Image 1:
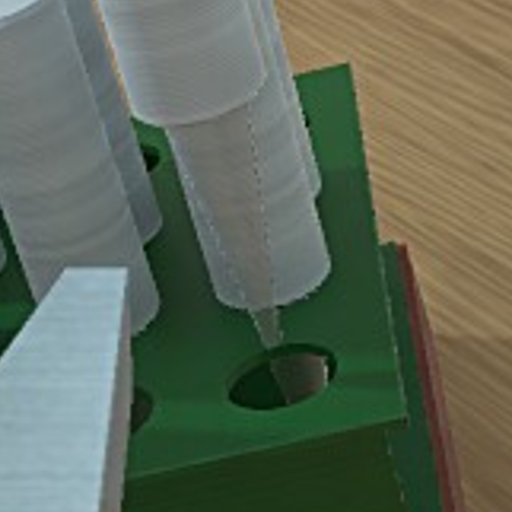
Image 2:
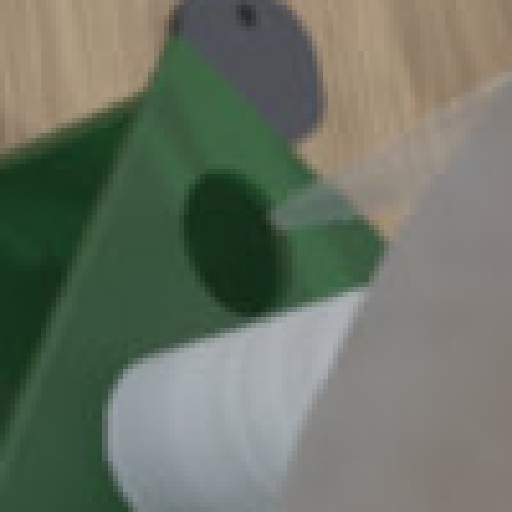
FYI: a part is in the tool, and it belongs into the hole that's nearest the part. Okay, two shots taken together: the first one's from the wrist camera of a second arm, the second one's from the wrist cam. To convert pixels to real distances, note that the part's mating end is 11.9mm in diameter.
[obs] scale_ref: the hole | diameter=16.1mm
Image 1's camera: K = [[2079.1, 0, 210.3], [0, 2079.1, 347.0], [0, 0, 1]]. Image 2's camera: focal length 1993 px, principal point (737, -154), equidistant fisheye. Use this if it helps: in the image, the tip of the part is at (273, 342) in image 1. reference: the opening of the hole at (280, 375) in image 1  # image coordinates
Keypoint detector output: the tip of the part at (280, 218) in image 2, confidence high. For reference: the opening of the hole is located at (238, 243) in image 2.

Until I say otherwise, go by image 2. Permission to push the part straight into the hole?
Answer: Yes. It's lined up and straight, so push it straight in.
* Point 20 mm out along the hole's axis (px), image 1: (244, 253)
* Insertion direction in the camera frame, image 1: [0.26, 0.82, 0.50]
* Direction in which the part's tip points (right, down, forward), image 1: [0.26, 0.82, 0.50]
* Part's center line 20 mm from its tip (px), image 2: (429, 162)
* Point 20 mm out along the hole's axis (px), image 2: (383, 189)
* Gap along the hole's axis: 6.0 mm
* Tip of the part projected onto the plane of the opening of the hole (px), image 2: (238, 233)
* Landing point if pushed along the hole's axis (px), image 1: (284, 378)
